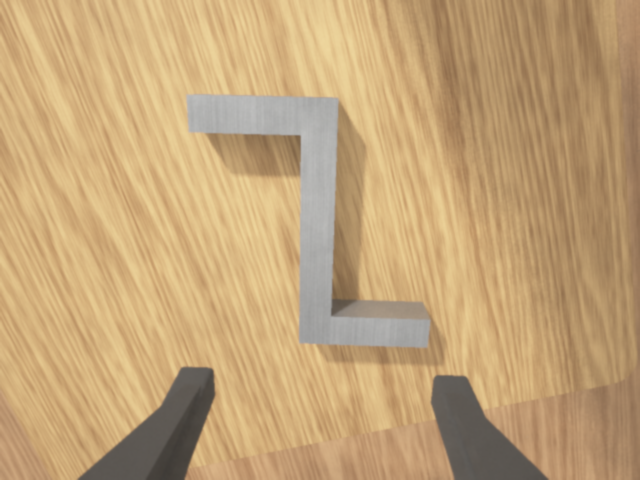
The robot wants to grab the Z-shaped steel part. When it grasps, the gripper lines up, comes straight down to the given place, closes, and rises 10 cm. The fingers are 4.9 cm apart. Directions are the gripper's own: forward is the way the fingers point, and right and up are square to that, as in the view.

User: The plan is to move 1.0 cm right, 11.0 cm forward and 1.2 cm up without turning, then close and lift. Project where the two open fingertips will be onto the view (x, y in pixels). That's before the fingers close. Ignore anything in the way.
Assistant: (295, 210) and (405, 213)

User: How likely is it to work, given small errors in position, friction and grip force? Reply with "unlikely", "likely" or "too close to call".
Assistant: likely
